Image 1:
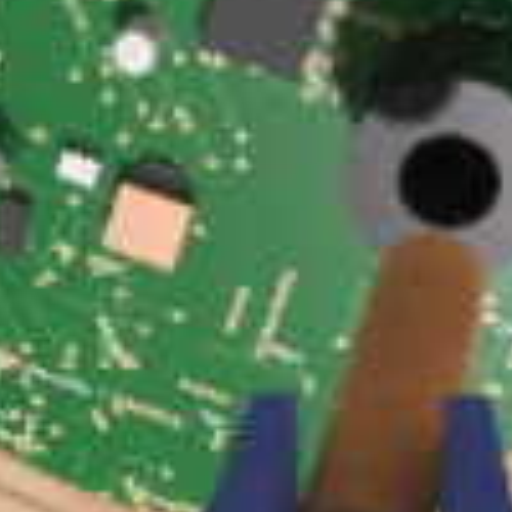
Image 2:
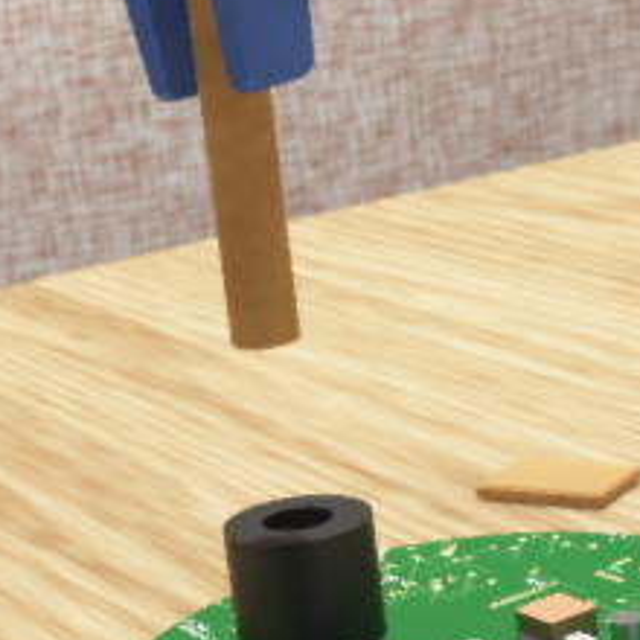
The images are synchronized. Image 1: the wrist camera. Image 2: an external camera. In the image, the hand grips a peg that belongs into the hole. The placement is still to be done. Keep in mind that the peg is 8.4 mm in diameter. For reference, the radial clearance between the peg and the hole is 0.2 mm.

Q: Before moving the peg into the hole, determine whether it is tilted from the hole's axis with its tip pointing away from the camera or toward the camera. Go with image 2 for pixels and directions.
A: away
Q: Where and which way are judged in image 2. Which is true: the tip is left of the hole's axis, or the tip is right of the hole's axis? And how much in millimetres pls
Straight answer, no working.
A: 1.0 mm left
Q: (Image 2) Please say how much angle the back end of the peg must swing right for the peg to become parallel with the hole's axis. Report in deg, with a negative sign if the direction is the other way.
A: 0
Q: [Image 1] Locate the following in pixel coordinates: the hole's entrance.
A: [448, 182]
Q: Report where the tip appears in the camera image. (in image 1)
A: [430, 284]
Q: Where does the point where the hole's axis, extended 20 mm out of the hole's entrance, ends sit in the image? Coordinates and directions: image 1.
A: [427, 281]
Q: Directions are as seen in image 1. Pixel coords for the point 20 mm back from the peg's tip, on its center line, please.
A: [398, 403]
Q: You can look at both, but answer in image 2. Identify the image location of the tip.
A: [266, 339]
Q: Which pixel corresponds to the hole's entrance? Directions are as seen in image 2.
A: [297, 518]
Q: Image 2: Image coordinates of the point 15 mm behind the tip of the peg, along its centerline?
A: [250, 218]
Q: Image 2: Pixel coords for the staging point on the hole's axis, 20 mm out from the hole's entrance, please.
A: [277, 360]
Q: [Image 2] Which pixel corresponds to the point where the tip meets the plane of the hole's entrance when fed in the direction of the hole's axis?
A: [289, 521]
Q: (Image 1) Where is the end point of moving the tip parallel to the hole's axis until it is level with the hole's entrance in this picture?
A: [454, 170]
